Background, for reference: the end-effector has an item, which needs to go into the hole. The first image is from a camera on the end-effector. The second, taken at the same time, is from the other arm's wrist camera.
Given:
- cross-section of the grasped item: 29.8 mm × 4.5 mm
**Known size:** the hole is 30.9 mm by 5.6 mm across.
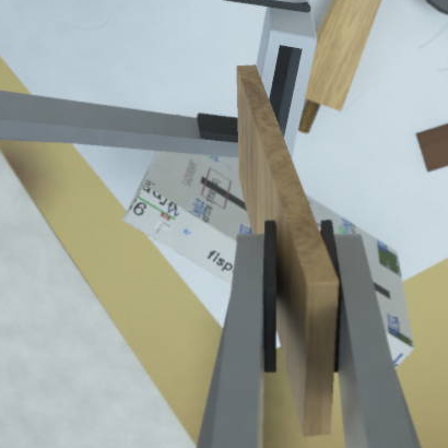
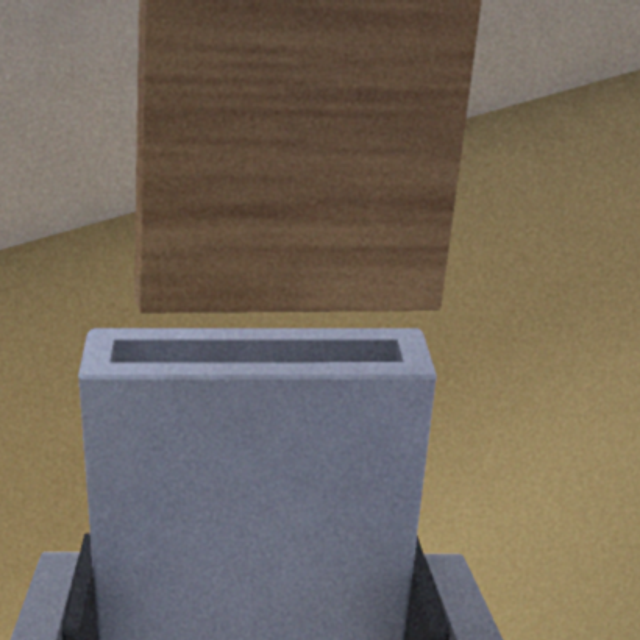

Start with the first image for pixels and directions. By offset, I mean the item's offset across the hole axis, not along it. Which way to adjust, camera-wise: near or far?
Near.
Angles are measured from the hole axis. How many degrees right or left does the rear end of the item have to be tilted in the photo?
9° left.
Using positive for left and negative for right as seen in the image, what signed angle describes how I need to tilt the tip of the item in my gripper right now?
-9°
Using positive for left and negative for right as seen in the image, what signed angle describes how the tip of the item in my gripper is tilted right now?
9°
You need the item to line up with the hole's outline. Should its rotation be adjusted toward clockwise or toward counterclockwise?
It should be adjusted toward clockwise.
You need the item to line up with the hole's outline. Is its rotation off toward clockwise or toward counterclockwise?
It's off toward counterclockwise.
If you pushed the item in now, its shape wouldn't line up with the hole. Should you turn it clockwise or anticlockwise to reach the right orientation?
Turn it clockwise.
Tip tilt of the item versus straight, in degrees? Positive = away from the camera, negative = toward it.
-4°
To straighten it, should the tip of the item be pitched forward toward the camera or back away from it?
The tip should be pitched back away from the camera.
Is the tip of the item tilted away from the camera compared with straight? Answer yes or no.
no
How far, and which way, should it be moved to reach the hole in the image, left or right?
7.7 mm right
